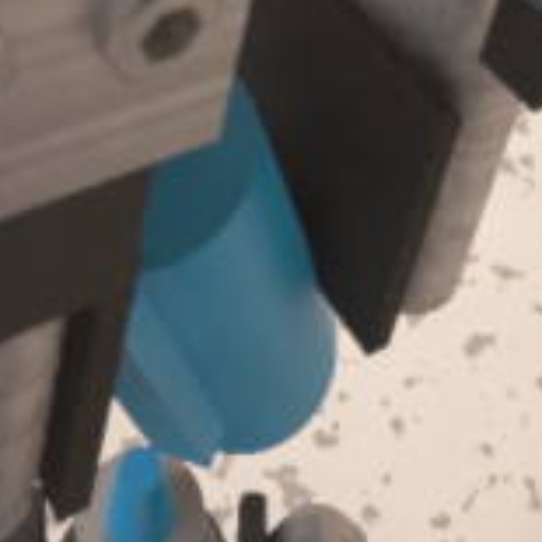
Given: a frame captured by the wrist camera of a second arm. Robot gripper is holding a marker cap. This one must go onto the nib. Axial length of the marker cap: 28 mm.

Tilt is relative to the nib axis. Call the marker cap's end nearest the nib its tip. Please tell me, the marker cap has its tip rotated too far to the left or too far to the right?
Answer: Too far to the right.
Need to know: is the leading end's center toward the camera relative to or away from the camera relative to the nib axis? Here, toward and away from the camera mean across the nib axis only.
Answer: Away
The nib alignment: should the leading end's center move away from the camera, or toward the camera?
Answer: Toward
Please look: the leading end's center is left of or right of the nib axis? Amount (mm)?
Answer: Right, 7 mm
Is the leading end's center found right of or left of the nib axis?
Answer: Right
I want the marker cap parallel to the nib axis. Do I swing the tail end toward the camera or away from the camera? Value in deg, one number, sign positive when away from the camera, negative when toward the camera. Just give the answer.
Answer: 11
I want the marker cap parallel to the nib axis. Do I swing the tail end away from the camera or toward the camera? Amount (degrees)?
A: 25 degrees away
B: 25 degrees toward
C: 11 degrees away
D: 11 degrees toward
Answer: C
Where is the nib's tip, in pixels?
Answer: [140, 469]
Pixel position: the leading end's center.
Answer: [247, 348]
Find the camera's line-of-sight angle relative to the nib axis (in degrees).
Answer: 26 degrees
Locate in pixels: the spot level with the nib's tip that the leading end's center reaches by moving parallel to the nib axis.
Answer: [244, 393]
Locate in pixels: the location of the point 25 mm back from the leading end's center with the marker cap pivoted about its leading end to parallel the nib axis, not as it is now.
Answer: [264, 102]
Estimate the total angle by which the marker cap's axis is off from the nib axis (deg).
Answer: 17 degrees
